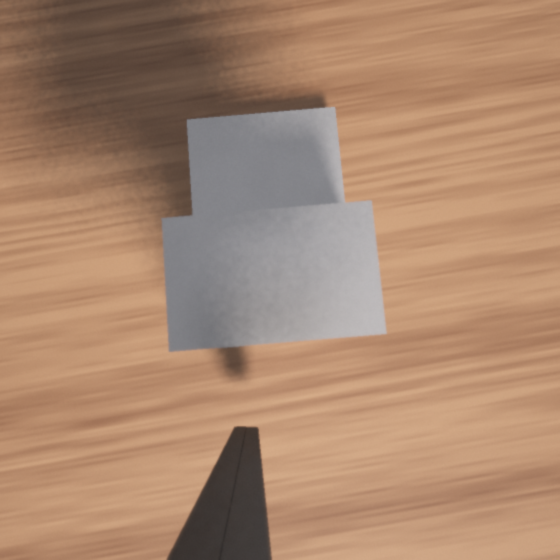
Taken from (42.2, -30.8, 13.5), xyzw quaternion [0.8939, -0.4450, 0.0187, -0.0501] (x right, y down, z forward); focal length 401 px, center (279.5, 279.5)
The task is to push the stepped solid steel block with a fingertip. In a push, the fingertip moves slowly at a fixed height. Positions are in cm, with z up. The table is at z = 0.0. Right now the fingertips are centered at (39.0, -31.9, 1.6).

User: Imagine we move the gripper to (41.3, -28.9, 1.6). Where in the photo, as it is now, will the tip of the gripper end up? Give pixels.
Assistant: (215, 305)

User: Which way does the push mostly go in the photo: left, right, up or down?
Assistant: up

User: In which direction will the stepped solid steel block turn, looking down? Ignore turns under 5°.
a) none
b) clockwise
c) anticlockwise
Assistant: b
